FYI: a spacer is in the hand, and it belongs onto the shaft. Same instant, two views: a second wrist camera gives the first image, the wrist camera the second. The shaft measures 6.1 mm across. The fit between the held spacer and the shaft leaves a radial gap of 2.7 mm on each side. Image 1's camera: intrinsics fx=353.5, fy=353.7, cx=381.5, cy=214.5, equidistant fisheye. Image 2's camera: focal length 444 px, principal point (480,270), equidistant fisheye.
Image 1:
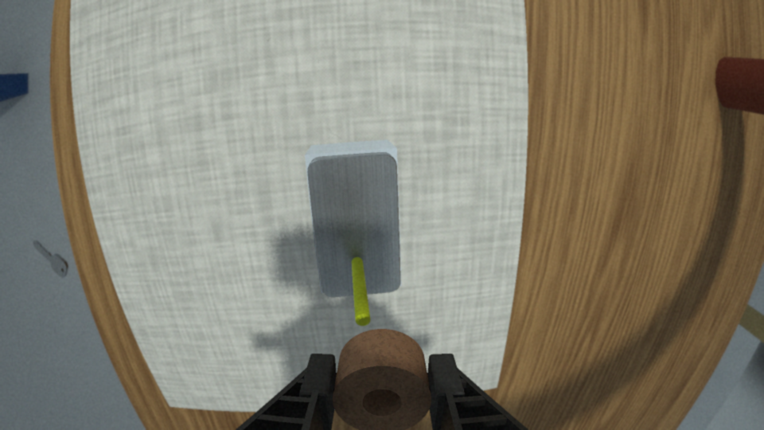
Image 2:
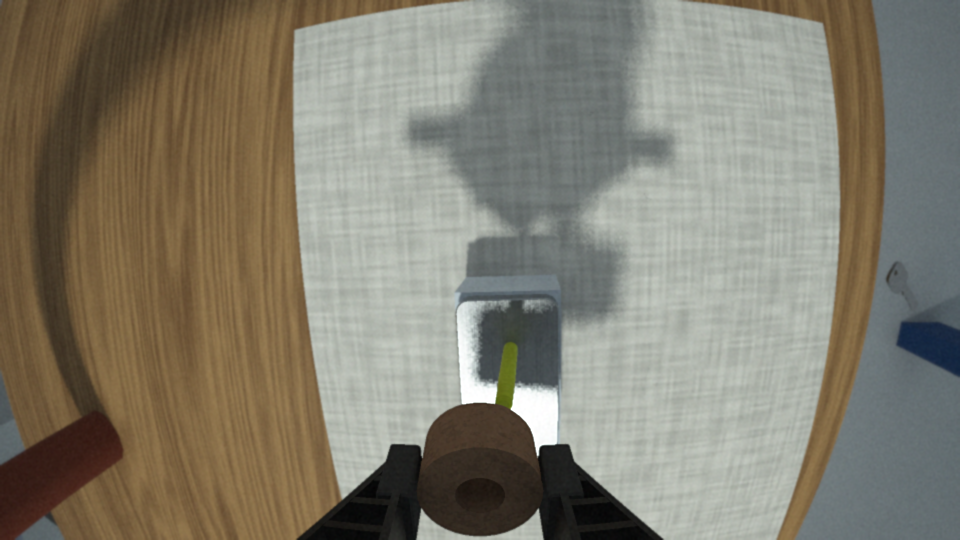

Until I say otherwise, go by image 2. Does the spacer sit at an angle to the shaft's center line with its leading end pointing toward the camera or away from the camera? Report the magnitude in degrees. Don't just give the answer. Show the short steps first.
Leading end at (480,446)
10 mm back along its center line: (480,470)
If it were straight, that would be at (475,468)
The difference has a component of 2.1 px away from the camera
At about 3.21 px/mm, that's 2.1 / 3.21 = 0.7 mm
Its back end leans asin(0.7 / 10) = 4° that way, so its leading end points toward the camera
Answer: toward, 4°

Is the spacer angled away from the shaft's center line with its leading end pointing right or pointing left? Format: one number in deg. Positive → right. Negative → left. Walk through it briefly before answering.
Leading end at (480,446)
10 mm back along its center line: (480,470)
If it were straight, that would be at (475,468)
The difference has a component of 4.7 px right
At about 4.09 px/mm, that's 4.7 / 4.09 = 1.1 mm
Its back end leans asin(1.1 / 10) = 6° that way, so its leading end points left
Answer: -6
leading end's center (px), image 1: (381,363)
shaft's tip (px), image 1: (363,321)
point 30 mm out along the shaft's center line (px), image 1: (368,374)
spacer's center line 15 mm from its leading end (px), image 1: (381,393)
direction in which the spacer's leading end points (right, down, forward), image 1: [0.00, -0.24, 0.97]
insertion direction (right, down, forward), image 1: [-0.11, -0.32, 0.94]
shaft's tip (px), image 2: (503,405)
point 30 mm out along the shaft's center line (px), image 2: (496,457)
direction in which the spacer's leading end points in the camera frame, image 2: [0.00, -0.24, 0.97]
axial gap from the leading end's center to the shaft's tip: 25.2 mm
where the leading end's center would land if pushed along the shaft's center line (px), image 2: (488,405)
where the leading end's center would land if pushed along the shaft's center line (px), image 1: (375,321)

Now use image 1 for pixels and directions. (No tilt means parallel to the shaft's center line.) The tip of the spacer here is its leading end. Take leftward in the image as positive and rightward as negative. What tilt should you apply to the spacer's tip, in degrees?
6°
